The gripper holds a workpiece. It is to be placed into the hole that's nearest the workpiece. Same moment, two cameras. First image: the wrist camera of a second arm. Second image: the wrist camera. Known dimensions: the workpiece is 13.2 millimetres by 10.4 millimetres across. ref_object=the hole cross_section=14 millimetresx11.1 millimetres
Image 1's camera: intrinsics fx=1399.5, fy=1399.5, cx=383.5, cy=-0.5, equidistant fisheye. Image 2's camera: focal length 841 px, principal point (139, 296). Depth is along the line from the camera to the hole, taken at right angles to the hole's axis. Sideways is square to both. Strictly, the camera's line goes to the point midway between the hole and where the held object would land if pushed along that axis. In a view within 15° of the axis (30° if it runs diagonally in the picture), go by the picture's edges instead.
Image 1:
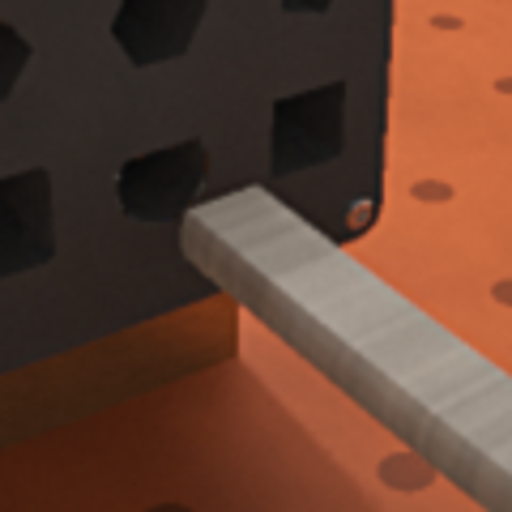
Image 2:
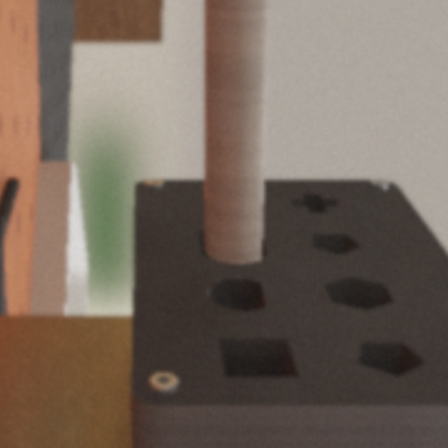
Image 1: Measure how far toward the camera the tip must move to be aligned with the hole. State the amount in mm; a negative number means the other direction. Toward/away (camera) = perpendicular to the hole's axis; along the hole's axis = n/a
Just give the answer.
2.7
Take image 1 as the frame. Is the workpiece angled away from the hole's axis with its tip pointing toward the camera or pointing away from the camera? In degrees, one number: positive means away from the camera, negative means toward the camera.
-3
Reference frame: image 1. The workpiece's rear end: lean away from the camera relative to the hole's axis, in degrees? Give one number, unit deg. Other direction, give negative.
3
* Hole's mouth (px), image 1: (163, 177)
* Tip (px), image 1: (222, 221)
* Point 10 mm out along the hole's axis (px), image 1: (203, 210)
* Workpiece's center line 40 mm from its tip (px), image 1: (429, 389)
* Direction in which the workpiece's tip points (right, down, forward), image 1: [-0.65, -0.37, 0.66]
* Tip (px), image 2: (238, 247)
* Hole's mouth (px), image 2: (243, 293)
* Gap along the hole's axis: 11.3 mm
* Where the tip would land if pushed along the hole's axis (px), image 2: (235, 298)
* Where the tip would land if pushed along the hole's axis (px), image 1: (177, 184)
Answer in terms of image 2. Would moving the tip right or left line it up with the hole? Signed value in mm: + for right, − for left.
1.5
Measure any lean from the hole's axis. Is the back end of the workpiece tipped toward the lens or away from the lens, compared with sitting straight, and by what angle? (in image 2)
Toward the lens, 2°
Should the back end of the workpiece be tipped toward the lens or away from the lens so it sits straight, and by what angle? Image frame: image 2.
Away from the lens, 2°
